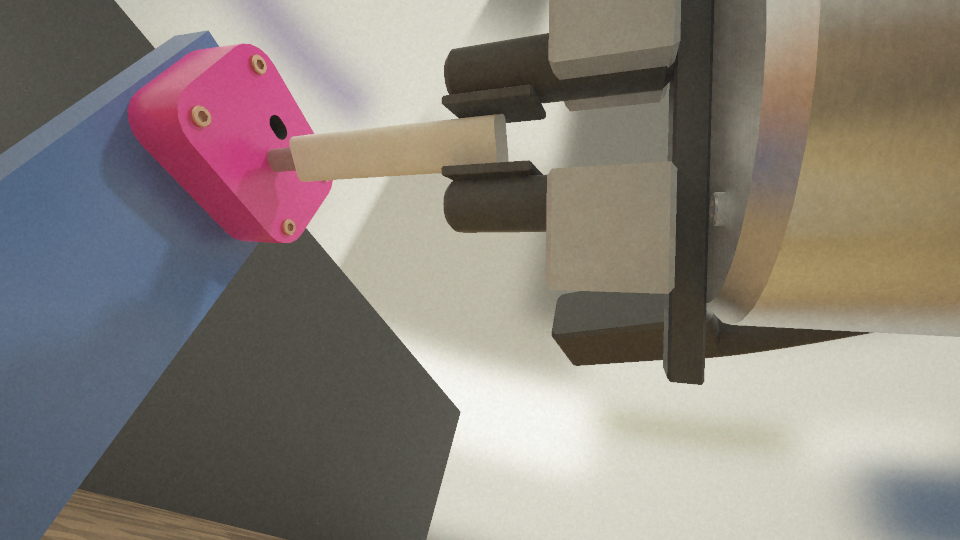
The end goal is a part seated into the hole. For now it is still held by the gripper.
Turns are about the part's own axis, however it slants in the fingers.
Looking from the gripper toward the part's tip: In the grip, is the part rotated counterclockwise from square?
yes

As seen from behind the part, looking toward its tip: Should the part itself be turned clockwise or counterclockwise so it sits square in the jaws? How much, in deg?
20 degrees clockwise

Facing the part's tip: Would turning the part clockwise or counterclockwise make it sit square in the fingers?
counterclockwise

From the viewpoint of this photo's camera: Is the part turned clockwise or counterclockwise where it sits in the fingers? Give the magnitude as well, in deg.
20 degrees counterclockwise
